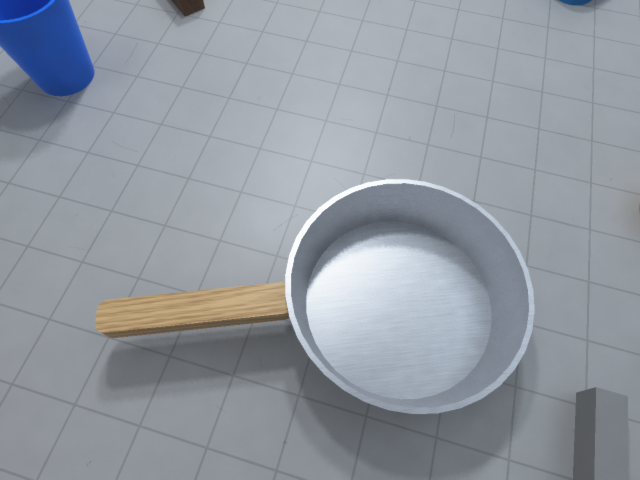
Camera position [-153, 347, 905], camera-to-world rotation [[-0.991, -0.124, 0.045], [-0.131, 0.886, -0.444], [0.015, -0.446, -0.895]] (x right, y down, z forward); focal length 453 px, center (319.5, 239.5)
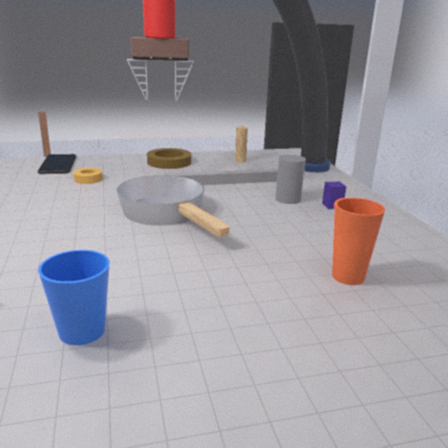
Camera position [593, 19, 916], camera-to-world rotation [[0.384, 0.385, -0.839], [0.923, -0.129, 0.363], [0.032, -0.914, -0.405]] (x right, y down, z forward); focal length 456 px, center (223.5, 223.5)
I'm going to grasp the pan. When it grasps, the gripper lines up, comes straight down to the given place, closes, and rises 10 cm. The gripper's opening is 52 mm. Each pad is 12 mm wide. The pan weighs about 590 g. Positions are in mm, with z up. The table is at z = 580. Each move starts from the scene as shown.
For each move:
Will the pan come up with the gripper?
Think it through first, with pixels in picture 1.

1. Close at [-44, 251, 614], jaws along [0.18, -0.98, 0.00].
Open fingertips: [176, 251] and [169, 323]
Their height above the table: 34 mm
Way in: a finger hits the pan at [157, 320].
Answer: No.

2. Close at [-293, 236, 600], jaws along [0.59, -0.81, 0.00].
Open fingertips: [508, 288] and [557, 352]
Their height above the table: 20 mm
Way in: a finger hits the pan at [523, 270].
Answer: No.
